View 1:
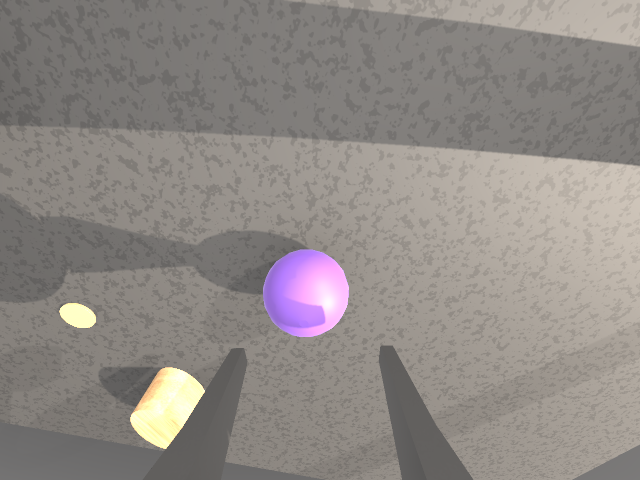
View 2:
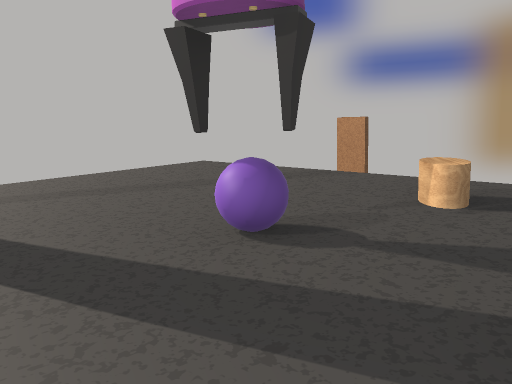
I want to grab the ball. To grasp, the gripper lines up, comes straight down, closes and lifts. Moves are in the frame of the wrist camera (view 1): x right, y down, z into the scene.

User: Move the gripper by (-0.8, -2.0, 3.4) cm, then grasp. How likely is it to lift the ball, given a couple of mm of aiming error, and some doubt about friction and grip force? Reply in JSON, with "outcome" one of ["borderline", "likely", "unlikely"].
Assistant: {"outcome": "likely"}

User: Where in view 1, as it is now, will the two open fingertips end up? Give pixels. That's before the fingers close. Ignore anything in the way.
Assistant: (250, 294) and (352, 291)

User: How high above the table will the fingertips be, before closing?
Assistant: 2.9 cm

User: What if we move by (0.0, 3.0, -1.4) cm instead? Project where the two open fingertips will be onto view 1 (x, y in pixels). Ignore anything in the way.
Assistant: (234, 448) and (388, 445)

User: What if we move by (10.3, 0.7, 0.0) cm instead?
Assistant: (473, 369) and (609, 367)

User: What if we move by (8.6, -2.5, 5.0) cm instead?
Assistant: (401, 280) and (493, 278)

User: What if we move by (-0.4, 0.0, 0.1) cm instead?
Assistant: (237, 353) and (369, 351)

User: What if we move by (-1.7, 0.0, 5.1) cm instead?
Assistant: (243, 318) and (334, 316)

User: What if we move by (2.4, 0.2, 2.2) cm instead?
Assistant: (301, 339) and (413, 337)

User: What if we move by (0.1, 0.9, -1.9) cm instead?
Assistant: (233, 402) and (394, 399)
